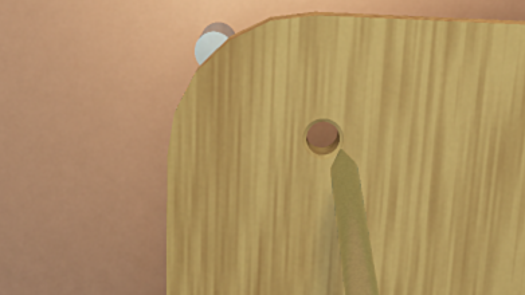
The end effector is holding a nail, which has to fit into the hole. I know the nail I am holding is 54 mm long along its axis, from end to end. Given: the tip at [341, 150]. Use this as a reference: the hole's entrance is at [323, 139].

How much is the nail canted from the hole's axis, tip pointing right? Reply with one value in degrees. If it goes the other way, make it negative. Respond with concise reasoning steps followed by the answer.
Tip at [341, 150]
20 mm back along its center line: [354, 239]
If it were straight, that would be at [352, 189]
The difference has a component of 3.2 px right
At about 9.51 px/mm, that's 3.2 / 9.51 = 0.3 mm
Its tail end leans asin(0.3 / 20) = 1° that way, so its tip points left
Final answer: -1

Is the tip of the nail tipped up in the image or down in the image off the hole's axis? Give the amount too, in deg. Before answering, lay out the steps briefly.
Tip at [341, 150]
20 mm back along its center line: [354, 239]
If it were straight, that would be at [352, 189]
The difference has a component of 51.6 px down in the image
At about 9.27 px/mm, that's 51.6 / 9.27 = 5.6 mm
Its tail end leans asin(5.6 / 20) = 16° that way, so its tip points up in the image
Final answer: up, 16°

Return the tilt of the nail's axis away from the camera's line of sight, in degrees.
28°

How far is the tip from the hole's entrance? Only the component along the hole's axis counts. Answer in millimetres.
Can't tell exactly when looking along the axis: probably 2 to 17 mm. A look from the side would help.

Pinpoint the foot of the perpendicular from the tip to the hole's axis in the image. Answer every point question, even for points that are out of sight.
[325, 151]

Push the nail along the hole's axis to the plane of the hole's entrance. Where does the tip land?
[337, 138]
